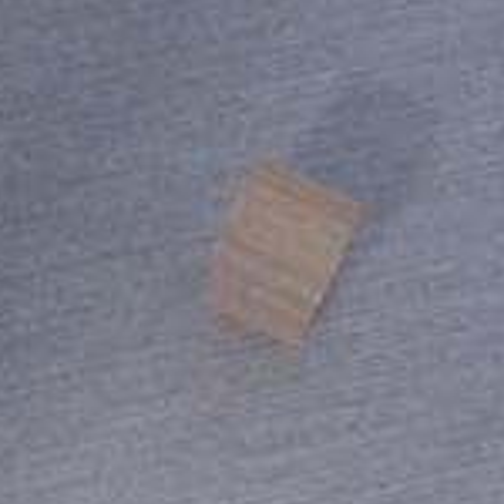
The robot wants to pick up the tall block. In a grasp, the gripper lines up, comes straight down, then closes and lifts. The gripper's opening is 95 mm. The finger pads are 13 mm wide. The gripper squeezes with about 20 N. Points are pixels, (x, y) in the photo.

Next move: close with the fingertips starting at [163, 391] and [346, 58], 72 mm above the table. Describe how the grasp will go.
It's held firmly, and lifts cleanly.
